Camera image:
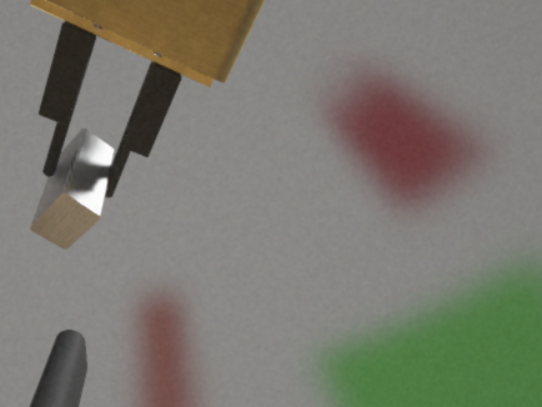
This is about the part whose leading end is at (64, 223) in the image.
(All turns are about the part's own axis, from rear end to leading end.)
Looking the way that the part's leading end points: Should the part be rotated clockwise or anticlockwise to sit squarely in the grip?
clockwise

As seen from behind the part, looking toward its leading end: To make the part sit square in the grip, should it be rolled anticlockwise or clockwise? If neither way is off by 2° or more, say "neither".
clockwise

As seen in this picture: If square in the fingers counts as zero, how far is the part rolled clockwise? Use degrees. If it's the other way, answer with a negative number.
+18.7

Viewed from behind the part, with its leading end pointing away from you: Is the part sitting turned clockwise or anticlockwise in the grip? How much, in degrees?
anticlockwise, 18.7°
